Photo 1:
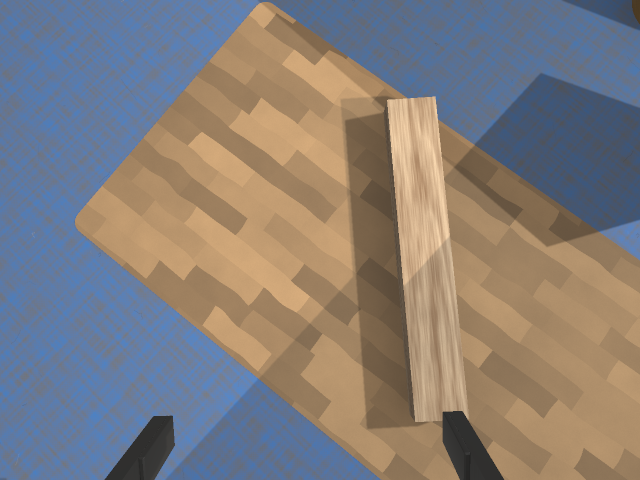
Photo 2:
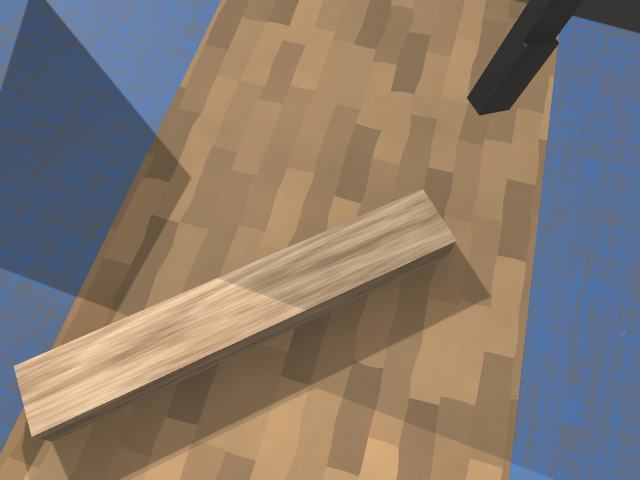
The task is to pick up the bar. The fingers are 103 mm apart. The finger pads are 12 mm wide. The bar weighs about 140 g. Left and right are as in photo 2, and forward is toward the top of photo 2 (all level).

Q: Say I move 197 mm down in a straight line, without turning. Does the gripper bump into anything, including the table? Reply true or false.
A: true
